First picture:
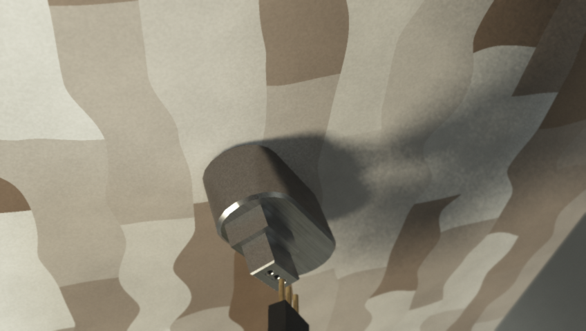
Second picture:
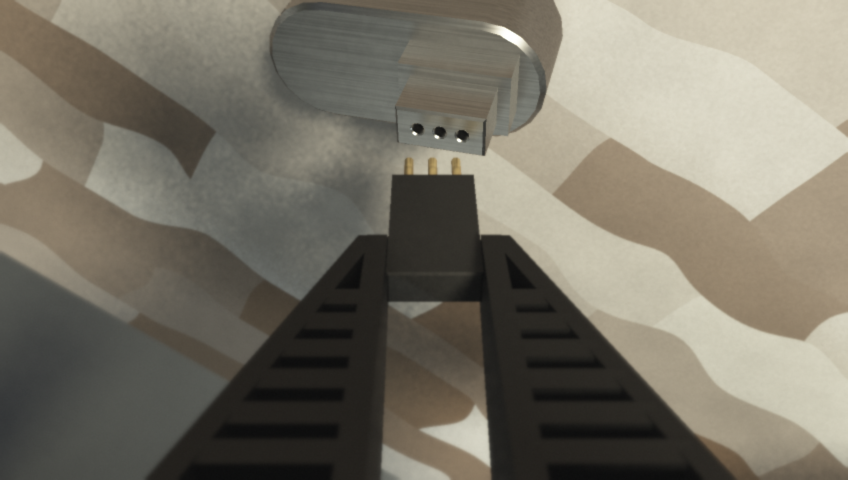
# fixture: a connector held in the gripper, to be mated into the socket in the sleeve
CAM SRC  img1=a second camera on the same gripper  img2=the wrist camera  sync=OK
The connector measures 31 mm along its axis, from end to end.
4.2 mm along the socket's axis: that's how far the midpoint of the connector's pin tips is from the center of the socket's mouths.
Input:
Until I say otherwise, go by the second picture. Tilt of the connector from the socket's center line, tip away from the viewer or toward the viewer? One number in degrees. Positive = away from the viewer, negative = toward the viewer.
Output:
15

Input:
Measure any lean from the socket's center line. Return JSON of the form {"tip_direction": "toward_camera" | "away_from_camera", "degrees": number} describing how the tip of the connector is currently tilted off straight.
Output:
{"tip_direction": "away_from_camera", "degrees": 15}

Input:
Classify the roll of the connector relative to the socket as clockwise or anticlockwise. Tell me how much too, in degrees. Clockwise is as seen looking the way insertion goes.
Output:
0°

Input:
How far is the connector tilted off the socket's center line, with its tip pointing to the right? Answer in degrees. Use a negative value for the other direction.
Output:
-11

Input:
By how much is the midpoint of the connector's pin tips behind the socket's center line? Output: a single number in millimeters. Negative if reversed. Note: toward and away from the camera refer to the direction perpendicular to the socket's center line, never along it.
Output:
2.1

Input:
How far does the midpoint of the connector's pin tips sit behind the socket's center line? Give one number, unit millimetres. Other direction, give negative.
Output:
2.1
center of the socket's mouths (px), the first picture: (276, 277)
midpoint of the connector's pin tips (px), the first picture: (288, 288)
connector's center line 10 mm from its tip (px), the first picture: (289, 323)
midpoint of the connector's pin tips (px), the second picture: (432, 161)
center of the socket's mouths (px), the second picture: (439, 132)
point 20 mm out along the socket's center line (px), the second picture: (402, 221)
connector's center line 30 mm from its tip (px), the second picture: (434, 283)
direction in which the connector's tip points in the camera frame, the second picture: [0.00, -0.57, 0.82]
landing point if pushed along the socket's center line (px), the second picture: (439, 144)
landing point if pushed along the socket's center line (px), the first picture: (283, 273)
